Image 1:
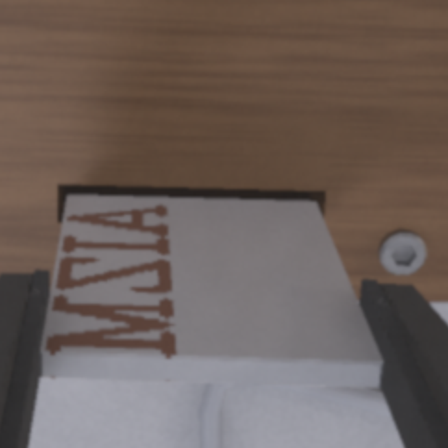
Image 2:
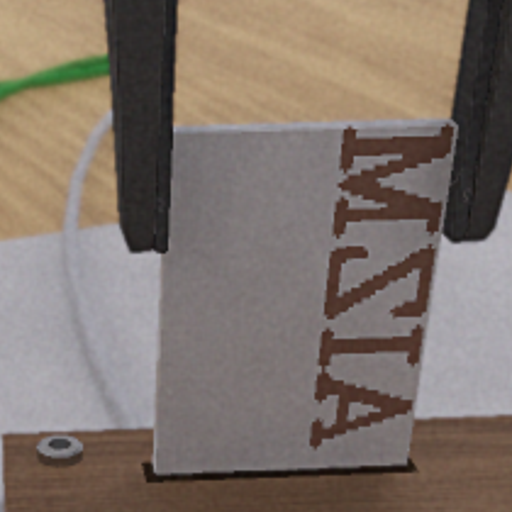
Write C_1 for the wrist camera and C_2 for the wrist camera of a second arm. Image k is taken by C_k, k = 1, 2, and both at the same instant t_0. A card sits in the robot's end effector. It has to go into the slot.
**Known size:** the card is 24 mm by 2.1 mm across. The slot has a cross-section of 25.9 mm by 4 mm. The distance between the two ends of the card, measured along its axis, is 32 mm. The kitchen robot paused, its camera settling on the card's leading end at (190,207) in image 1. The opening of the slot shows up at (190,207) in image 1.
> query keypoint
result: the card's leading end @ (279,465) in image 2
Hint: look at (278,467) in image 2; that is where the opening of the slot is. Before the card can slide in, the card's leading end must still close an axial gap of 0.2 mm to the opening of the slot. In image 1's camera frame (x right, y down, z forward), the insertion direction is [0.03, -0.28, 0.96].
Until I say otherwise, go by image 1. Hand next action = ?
It's lined up and straight, so guide it straight in.

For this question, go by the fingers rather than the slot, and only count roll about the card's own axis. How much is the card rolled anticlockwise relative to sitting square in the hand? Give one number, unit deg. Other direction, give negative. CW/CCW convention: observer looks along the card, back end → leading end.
0
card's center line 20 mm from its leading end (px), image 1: (201,296)
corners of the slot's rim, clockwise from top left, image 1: (57,184), (326,191), (323,230), (57,222)
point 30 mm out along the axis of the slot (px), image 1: (208,356)
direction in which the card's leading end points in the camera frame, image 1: [0.03, -0.28, 0.96]
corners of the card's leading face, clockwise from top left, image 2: (152,465), (400,456), (406,466), (155,476)
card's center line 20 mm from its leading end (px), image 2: (298,264)
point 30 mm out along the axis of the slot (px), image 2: (309,150)
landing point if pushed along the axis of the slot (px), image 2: (278,467)
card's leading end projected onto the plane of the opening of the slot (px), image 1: (190,207)
